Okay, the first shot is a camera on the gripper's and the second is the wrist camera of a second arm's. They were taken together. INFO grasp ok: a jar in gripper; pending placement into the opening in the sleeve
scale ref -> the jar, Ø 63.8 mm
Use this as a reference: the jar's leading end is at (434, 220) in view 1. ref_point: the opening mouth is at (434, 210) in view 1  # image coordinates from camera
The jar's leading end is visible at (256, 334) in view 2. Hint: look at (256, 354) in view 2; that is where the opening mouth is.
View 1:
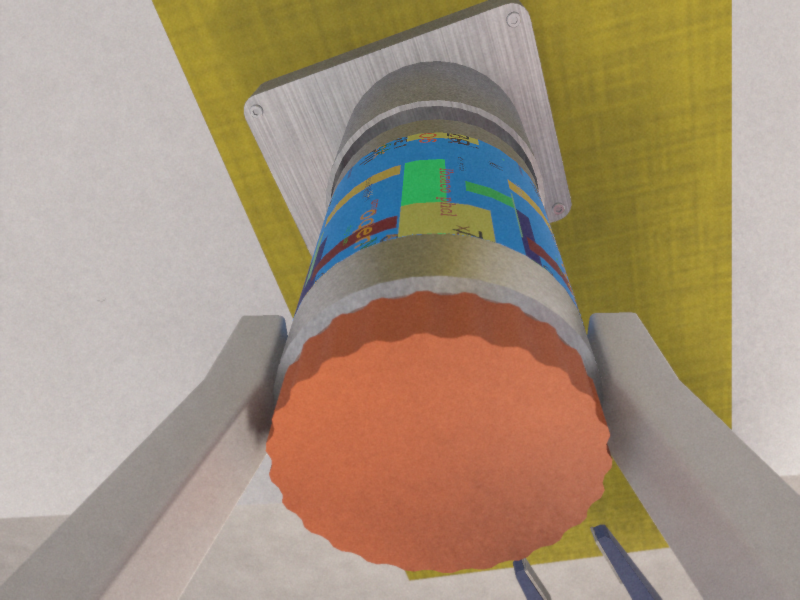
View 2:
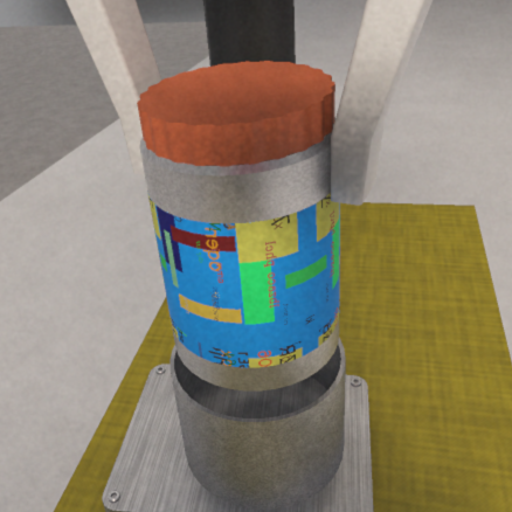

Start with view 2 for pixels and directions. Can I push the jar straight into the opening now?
Yes. It's lined up and straight, so push it straight in.
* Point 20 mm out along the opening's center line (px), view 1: (434, 239)
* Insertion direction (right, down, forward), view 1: [0.04, -0.54, 0.84]
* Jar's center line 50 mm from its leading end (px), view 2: (246, 224)
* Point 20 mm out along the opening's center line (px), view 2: (252, 314)
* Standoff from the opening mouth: 9.6 mm
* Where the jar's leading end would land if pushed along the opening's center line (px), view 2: (257, 352)
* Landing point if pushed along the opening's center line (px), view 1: (434, 207)
